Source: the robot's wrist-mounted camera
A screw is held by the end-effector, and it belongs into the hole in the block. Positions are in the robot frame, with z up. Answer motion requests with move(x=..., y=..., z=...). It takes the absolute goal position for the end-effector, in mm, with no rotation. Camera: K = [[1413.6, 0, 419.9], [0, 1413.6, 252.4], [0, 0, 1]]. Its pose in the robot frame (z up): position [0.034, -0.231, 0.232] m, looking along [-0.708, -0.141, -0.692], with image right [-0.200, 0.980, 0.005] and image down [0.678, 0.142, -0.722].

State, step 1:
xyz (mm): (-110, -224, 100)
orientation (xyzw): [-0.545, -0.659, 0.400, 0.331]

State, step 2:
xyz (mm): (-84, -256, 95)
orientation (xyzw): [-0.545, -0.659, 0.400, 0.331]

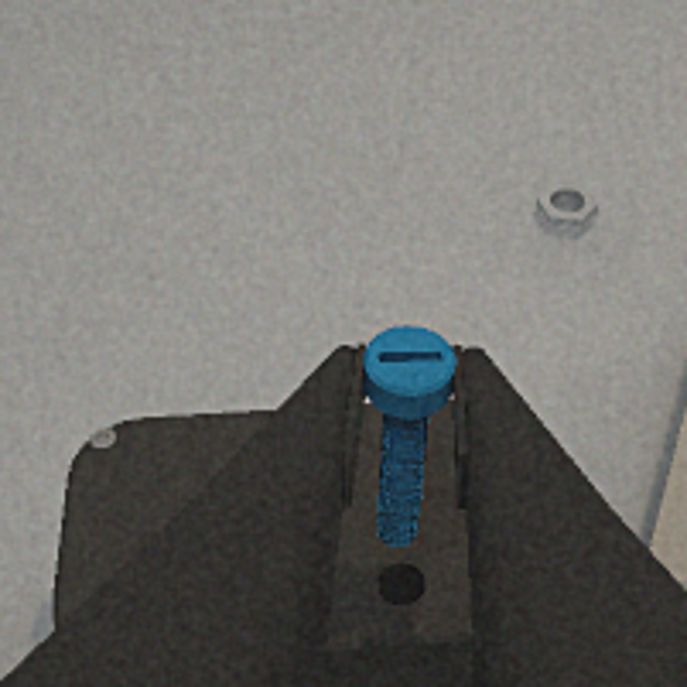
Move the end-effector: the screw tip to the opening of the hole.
move(x=-86, y=-256, z=79)

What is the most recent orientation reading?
[-0.545, -0.659, 0.400, 0.331]

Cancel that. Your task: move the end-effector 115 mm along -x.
move(x=-199, y=-256, z=95)
